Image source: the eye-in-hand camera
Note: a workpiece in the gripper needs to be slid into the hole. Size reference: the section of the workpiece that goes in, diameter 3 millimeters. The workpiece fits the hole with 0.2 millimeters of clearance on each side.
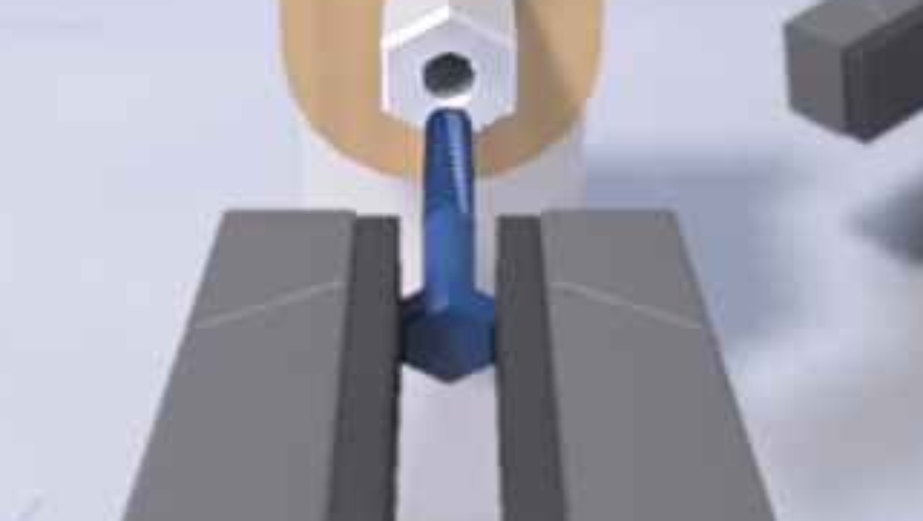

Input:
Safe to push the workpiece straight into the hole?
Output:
Yes. It's lined up and straight, so slide it straight in.
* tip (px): (448, 125)
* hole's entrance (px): (448, 79)
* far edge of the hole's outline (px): (448, 102)
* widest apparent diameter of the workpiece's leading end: 49 px
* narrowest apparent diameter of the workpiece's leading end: 43 px
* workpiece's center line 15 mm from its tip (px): (448, 273)
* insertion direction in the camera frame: [0.00, -0.35, 0.94]
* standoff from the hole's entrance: 5.7 mm
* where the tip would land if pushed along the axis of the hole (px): (448, 79)
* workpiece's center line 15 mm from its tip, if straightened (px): (447, 274)
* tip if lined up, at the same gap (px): (448, 125)
